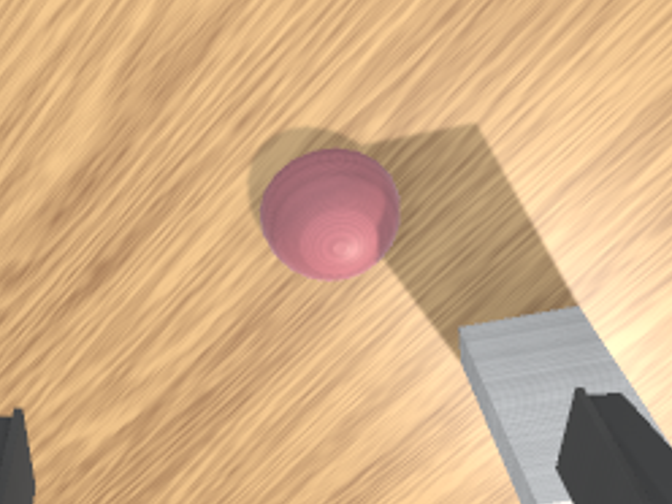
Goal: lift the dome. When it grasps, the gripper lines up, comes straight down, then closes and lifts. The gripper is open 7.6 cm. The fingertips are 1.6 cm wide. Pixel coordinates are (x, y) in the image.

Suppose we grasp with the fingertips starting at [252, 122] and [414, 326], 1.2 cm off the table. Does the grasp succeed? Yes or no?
No
